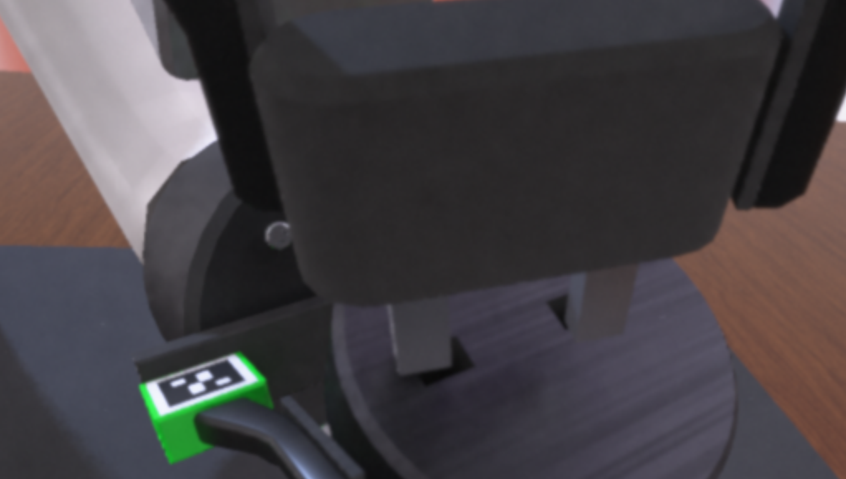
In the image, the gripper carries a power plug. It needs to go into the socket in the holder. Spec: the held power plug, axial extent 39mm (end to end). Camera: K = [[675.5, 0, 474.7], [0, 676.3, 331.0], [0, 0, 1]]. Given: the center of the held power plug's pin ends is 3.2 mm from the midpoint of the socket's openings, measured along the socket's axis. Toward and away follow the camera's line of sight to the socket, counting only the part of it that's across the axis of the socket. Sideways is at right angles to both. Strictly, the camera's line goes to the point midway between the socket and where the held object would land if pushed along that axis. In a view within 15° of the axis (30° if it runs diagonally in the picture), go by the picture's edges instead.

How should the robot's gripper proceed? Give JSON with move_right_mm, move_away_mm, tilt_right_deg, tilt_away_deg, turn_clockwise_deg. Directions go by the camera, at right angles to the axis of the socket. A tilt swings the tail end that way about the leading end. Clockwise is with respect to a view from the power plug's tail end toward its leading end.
{"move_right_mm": -0.5, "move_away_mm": 4.4, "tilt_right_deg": 17, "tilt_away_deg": -3, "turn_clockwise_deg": -19}
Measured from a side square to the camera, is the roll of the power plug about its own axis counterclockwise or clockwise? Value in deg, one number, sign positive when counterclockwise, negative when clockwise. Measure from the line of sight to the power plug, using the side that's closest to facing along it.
+18
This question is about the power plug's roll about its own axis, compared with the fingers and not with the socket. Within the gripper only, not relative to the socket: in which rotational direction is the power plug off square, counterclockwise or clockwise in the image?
Counterclockwise
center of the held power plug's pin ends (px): (509, 345)
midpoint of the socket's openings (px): (512, 332)
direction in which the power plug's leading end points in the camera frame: [0.00, 0.69, 0.72]
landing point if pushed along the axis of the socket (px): (502, 358)
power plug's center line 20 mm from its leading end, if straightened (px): (566, 241)
